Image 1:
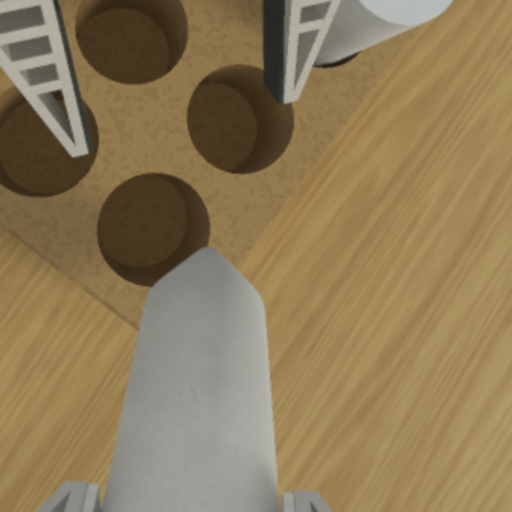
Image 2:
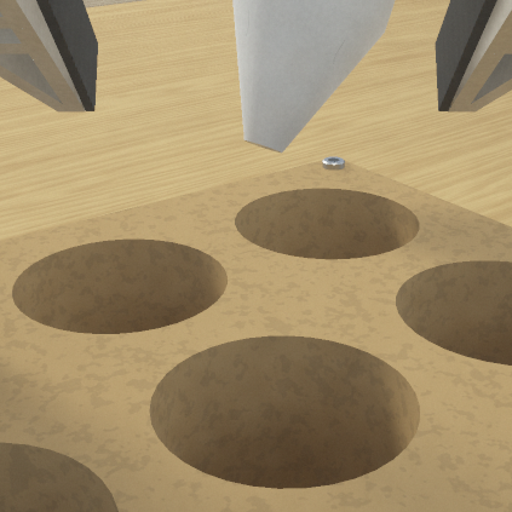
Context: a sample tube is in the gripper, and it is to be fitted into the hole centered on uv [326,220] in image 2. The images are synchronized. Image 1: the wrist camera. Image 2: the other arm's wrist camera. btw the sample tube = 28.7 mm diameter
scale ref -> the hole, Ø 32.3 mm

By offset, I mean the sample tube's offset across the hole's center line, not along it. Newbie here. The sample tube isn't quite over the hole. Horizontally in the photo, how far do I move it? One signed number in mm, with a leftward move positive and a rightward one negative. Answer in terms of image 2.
-12 mm

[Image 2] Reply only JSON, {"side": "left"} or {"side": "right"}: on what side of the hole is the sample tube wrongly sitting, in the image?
{"side": "left"}

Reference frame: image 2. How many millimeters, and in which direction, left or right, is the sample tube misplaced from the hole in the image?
12 mm, left

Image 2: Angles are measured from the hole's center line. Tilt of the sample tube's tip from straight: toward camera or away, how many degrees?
Toward, 22°

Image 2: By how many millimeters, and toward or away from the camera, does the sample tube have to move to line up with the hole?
10 mm toward the camera.

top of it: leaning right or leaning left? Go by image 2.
right
